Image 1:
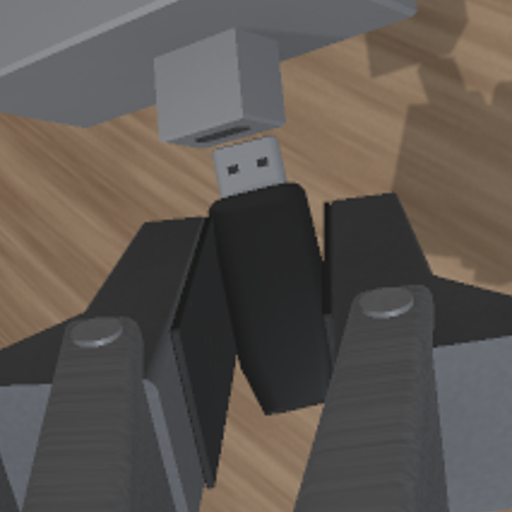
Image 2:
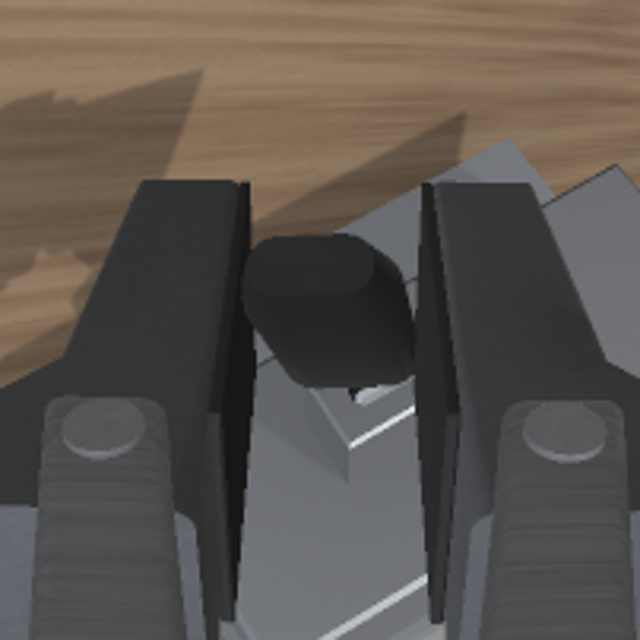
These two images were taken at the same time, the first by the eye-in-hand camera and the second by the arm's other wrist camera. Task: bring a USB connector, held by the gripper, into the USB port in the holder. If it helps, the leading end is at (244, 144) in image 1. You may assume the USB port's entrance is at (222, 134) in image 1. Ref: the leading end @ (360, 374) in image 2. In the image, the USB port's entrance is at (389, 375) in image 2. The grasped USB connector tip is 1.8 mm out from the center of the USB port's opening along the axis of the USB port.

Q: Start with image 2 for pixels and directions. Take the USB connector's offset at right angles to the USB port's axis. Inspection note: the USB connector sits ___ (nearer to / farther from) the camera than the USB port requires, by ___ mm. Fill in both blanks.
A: Nearer to, 0.9 mm

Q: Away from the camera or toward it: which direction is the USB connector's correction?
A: Away from the camera.

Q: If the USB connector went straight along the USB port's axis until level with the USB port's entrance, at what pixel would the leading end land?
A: (360, 382)

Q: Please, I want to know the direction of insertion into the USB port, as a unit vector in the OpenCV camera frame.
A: [-0.01, 0.47, 0.88]

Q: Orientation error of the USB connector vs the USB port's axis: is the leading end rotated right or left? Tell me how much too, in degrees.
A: 6.6° right

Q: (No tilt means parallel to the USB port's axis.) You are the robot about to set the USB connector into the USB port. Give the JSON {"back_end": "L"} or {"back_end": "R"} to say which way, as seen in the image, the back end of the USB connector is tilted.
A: {"back_end": "L"}

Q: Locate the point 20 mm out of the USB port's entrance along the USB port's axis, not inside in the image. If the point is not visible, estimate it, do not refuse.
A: (400, 279)

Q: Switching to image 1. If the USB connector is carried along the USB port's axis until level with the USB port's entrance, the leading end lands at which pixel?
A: (242, 130)

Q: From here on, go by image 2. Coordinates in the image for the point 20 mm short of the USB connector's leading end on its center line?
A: (333, 315)

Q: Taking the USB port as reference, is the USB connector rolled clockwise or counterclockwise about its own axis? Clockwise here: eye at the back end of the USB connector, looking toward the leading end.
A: Clockwise

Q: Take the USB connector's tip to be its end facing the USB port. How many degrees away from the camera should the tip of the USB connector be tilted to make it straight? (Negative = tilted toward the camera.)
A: -9.8°

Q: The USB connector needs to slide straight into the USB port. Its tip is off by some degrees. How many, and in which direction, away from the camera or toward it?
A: 9.8 degrees, away from the camera.

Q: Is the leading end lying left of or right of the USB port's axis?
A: Left

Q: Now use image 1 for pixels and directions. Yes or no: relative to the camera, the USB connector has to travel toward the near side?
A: No

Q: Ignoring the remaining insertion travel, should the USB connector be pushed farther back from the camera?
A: Yes.
